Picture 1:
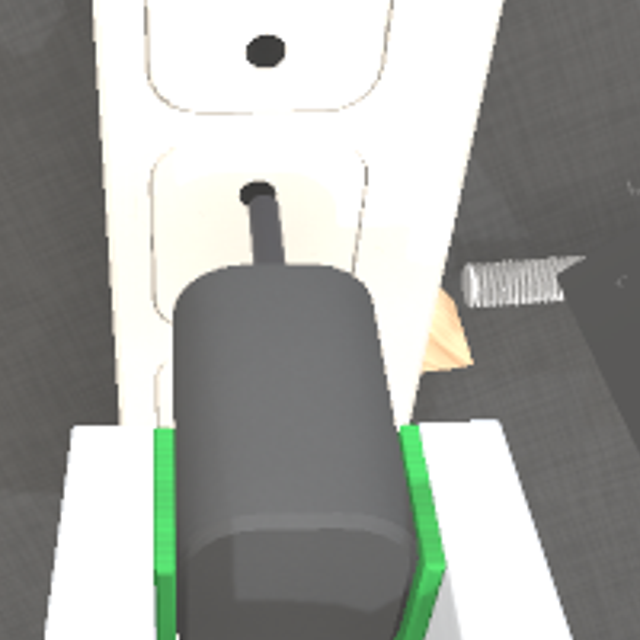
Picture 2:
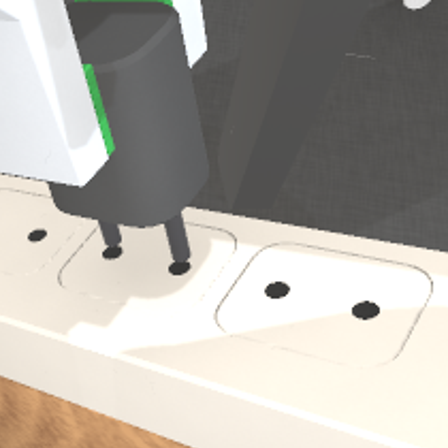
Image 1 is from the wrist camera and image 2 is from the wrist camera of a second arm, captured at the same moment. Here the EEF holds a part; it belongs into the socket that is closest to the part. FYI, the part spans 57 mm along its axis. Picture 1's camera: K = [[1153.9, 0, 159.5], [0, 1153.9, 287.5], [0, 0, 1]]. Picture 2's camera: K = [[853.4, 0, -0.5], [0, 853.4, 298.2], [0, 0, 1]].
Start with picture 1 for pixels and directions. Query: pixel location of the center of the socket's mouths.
(254, 243)
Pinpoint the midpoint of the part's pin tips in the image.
(260, 253)
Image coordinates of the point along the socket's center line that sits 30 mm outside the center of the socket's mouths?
(268, 398)
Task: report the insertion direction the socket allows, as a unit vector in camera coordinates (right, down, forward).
[0.00, -0.71, 0.70]
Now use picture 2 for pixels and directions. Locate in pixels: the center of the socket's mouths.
(145, 259)
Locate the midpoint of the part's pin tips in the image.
(146, 249)
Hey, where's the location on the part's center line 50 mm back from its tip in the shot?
(96, 63)
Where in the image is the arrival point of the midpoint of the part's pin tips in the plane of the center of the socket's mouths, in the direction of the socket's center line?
(150, 262)
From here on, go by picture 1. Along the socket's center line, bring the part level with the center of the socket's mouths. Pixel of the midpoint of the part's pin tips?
(258, 234)
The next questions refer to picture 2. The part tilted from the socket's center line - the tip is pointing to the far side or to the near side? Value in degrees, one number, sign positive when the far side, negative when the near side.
0
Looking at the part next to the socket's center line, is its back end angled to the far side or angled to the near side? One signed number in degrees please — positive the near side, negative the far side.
0
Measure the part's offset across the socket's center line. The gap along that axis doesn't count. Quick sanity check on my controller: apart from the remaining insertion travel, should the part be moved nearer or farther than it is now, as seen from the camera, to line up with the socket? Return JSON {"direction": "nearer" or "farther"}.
{"direction": "farther"}
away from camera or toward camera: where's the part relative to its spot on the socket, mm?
toward camera, 2 mm
